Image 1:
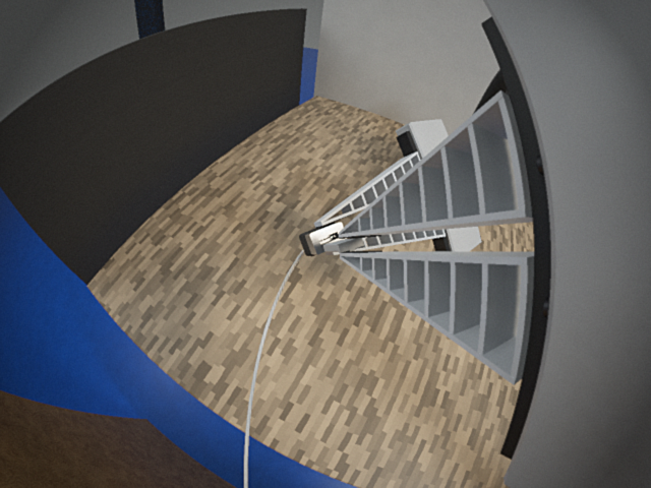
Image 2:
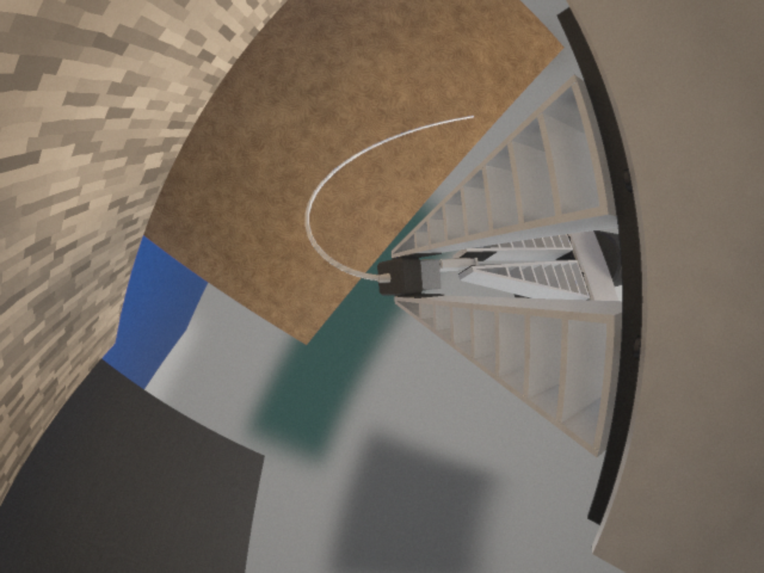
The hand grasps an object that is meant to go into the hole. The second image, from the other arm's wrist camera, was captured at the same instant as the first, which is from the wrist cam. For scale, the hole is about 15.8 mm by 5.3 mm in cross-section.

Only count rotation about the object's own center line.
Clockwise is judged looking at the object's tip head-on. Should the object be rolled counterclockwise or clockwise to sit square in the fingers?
counterclockwise
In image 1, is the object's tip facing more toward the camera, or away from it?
away
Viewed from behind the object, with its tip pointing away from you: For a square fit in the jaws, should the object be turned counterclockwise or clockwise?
clockwise
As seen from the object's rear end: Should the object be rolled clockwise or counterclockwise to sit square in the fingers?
clockwise
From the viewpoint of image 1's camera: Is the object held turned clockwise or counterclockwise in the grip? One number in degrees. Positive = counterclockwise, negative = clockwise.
13
